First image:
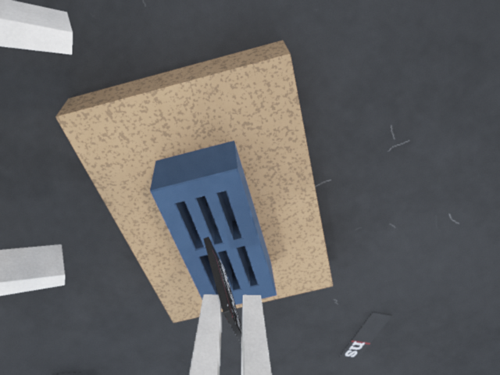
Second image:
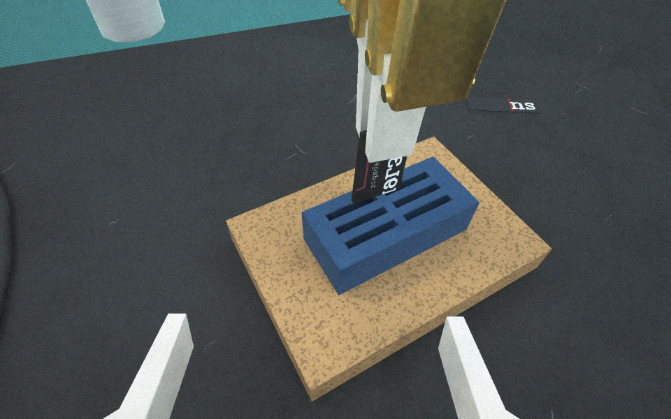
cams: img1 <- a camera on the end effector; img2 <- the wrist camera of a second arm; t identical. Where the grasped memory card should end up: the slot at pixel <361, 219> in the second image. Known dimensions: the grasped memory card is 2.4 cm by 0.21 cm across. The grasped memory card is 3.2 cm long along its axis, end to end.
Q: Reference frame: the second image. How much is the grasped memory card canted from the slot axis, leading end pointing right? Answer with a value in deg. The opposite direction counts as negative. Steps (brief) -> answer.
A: Leading end at [376, 194]
10 mm back along its center line: [379, 175]
If it were straight, that would be at [378, 178]
The difference has a component of 0.6 px right
At about 2.49 px/mm, that's 0.6 / 2.49 = 0.2 mm
Its rear end leans asin(0.2 / 10) = 1° that way, so its leading end points left
=> -1
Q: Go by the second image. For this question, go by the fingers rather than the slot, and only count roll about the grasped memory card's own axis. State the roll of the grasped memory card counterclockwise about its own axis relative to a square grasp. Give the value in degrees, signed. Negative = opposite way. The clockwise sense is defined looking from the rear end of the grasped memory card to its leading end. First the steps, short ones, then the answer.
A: Across its leading end, its midline runs from [352, 202] to [398, 187]
Square in the fingers, that would run from [349, 197] to [402, 192]
So it's rolled about 16° counterclockwise
=> +16
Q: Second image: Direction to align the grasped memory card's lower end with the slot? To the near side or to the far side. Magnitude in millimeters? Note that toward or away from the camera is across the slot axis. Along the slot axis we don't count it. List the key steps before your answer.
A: The second image: leading end at [376, 194], slot at [361, 219]
The first image: leading end at [215, 255], slot at [210, 222]
Let g be the gap along the axis, d the offset away from the second image's camera, and s the offset to the right in the second image
s ≈ 4.7 mm
In the second image it looks 11.1 mm out along the axis: 0.6 g + 0.8 d - 0.02 s = 11.1
In the first image it looks 1.8 mm across the axis (right is positive): 0.93 d - 0.38 s = 1.8
Solving: g = 13.5 mm, d = 3.9 mm
=> Near side, 3.9 mm
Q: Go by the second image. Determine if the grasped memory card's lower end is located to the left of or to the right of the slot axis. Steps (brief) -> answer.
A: Leading end at [376, 194], slot at [361, 219]
Gap along the axis ≈ 13.5 mm
Pushed straight in, it lands at [373, 214]
Its miss has a component of 10.5 px right
Scale that way ≈ 2.26 px/mm
Offset = 10.5 / 2.26 = 4.6 mm
=> Right
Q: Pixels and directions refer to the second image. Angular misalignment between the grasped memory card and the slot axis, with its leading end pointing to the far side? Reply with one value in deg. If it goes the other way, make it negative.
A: -13
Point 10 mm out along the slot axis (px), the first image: [210, 238]
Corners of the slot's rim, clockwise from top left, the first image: [196, 198], [205, 196], [223, 243], [214, 245]
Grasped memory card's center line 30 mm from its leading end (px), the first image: [234, 323]
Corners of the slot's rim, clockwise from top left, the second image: [334, 228], [383, 206], [388, 211], [338, 234]
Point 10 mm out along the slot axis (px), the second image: [363, 205]
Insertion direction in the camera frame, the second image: [-0.02, 0.62, 0.79]
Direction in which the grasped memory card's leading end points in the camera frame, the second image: [-0.08, 0.77, 0.63]
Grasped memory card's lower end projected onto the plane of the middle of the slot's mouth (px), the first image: [214, 232]
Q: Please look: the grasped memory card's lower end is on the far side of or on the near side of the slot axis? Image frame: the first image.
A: Far side
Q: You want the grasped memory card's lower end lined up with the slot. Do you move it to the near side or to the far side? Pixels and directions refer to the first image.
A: Near side
